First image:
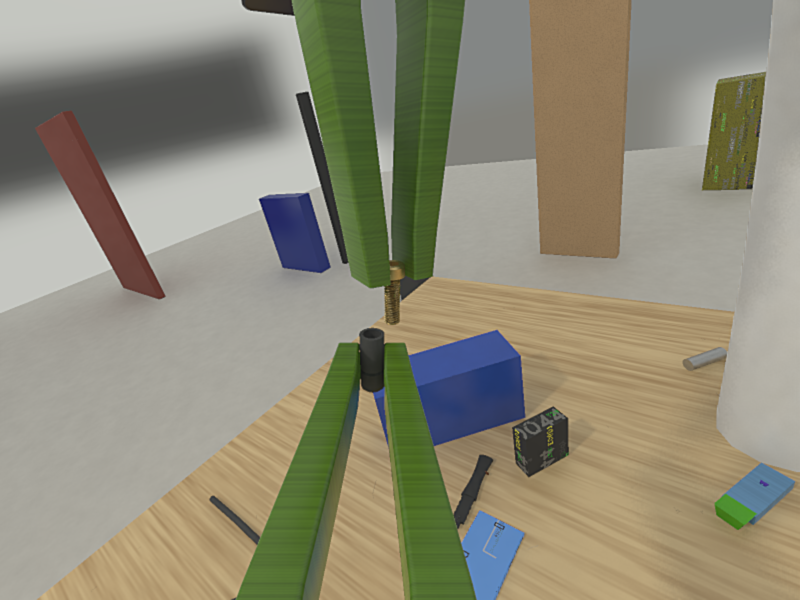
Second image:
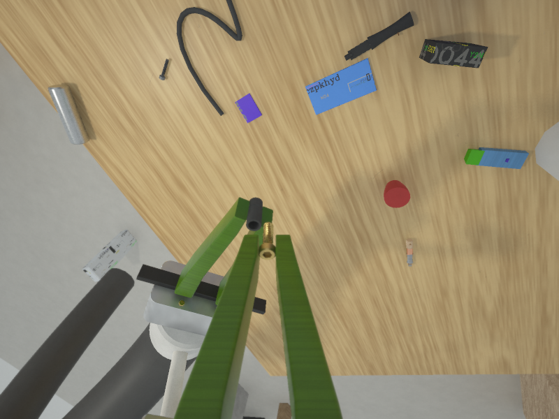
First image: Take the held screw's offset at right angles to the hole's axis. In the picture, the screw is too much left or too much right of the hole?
Too much right
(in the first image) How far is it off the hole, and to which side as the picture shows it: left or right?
8 mm to the right
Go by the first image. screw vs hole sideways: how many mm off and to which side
8 mm, right
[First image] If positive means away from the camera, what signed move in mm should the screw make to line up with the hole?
-5 mm
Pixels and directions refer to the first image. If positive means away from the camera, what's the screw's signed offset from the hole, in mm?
+5 mm
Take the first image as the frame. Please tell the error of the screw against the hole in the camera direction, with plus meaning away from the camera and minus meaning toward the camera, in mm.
+5 mm
